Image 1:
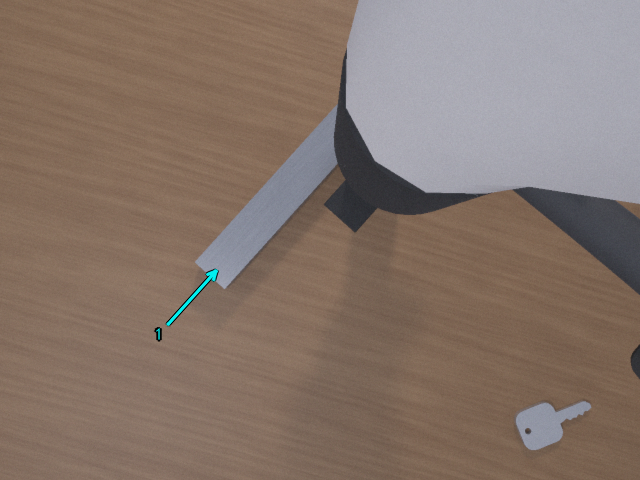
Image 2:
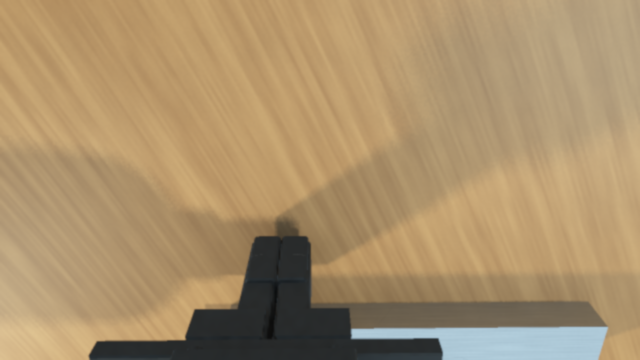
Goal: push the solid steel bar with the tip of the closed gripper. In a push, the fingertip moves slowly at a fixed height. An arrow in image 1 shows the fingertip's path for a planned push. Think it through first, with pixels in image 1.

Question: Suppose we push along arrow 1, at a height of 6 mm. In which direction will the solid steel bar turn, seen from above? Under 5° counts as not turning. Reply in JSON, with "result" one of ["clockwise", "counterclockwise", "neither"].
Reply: Center of mass: (287, 191)
Path: (168, 324) to (215, 271)
The line of the push goes through the center of mass.
That leaves almost no lever to turn it.
Answer: {"result": "neither"}
